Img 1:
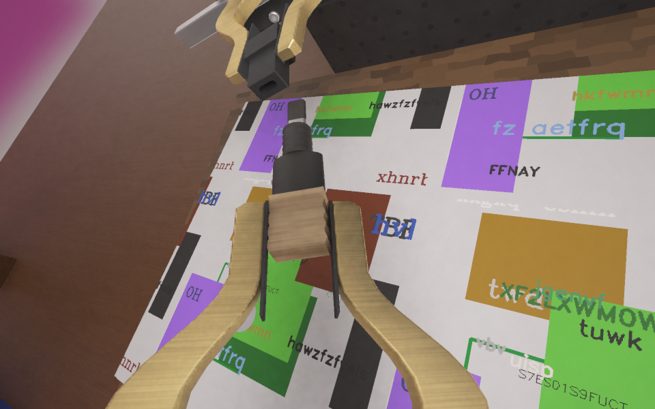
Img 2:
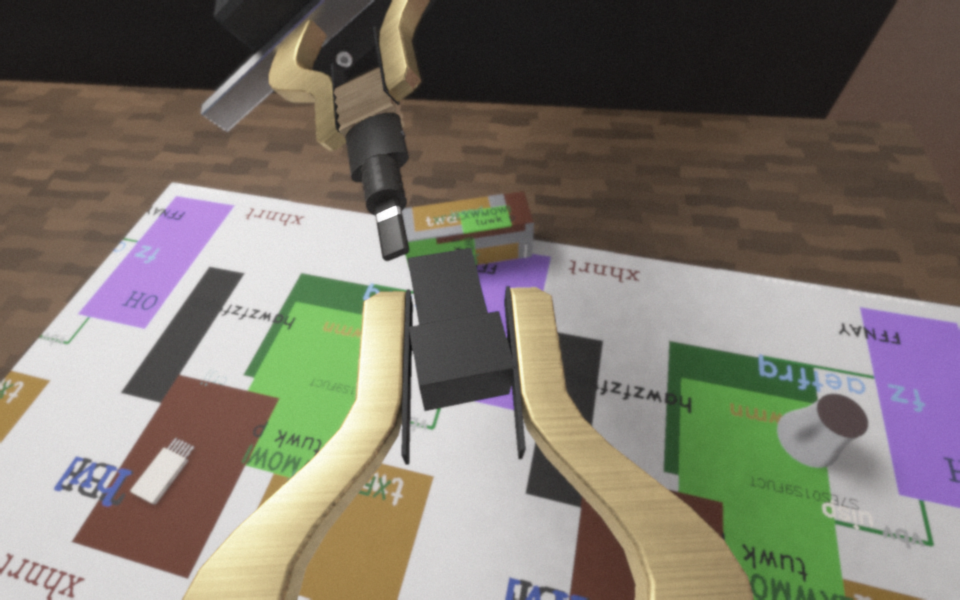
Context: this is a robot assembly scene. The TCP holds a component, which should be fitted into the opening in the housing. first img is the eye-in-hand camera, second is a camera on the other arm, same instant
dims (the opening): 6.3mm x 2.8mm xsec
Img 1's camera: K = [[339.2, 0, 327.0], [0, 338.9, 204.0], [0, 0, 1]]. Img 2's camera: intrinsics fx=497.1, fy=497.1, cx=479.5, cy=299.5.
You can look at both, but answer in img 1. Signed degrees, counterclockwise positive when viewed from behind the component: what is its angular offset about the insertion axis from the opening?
-20
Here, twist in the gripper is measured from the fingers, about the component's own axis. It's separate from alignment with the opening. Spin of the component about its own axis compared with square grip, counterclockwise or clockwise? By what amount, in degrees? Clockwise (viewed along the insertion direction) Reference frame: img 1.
counterclockwise, 14 deg
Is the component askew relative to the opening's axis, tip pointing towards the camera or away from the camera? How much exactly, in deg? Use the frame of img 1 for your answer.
away, 1 deg
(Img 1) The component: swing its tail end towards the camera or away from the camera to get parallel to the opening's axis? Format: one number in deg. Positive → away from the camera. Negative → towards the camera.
+1
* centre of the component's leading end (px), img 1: (296, 102)
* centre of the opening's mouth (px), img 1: (268, 87)
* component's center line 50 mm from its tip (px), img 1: (299, 248)
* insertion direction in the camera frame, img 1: [-0.06, -0.83, 0.55]
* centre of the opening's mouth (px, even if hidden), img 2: (440, 264)
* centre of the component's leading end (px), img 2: (396, 254)
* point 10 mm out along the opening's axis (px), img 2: (430, 221)
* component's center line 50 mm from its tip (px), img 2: (365, 90)
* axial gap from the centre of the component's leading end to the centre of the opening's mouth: 7.4 mm
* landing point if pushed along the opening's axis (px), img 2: (401, 287)
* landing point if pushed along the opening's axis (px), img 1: (296, 87)
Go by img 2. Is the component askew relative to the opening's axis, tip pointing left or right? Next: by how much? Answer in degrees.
right, 1 deg
